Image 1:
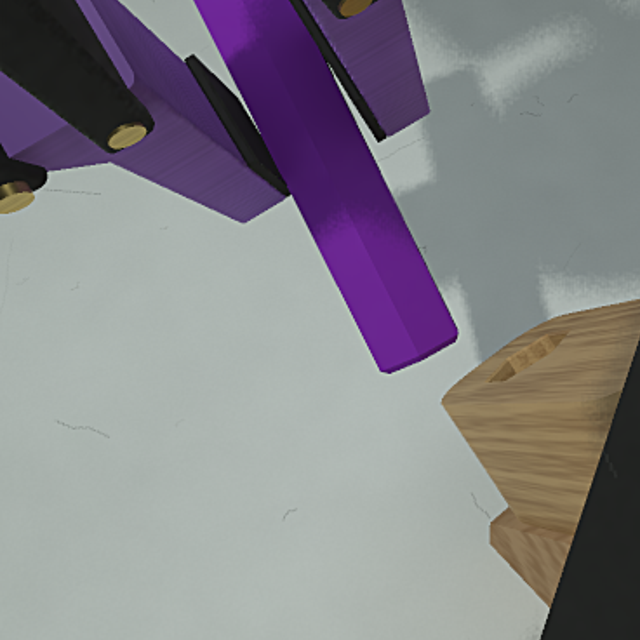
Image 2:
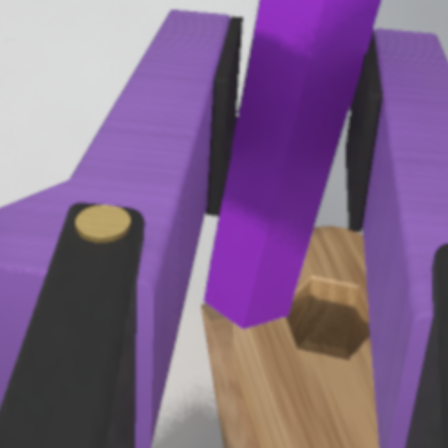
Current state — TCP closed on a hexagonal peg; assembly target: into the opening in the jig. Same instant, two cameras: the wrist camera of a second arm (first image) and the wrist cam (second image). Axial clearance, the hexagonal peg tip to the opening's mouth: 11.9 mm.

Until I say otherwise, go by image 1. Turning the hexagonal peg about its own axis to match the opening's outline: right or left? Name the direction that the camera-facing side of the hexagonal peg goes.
Right
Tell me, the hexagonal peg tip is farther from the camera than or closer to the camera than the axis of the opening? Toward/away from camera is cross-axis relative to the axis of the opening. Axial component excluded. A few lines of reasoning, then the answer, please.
Image 1: tip at (423, 355), opening at (527, 356)
Image 2: tip at (246, 292), opening at (329, 316)
Let g be the gap along the axis, d the offset away from image 1's camera, and s the offset to the right in image 1
s ≈ -16.6 mm
In image 1 it looks 10.7 mm out along the axis: 0.98 g + 0.2 d + 0.01 s = 10.7
In image 2 it looks 1.2 mm out along the axis: 0.56 g + 0.82 d + 0.13 s = 1.2
Solving: g = 11.9 mm, d = -4.0 mm
=> Closer
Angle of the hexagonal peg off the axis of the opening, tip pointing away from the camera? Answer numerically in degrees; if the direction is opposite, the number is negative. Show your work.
If it were straight, the hexagonal peg would be seen about 82° from end-on
It's seen about 84° from end-on
Its rear end leans 84 - 82 = 2° farther from the camera, so its tip points closer to the camera
=> -2
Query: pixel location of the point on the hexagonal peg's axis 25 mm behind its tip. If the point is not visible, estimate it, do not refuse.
(363, 234)
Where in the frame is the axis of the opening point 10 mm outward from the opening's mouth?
(500, 313)
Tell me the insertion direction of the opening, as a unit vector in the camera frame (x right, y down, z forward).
[0.52, 0.84, 0.17]
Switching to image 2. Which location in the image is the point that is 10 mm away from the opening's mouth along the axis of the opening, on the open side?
(333, 286)
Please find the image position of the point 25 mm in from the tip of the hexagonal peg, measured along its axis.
(268, 200)
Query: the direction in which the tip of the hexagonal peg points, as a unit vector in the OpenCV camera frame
[-0.14, 0.78, 0.61]
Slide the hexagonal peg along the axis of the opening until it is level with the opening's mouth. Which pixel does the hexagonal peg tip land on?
(245, 328)
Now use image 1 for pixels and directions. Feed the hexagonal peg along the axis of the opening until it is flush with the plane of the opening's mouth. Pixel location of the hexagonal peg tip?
(457, 407)
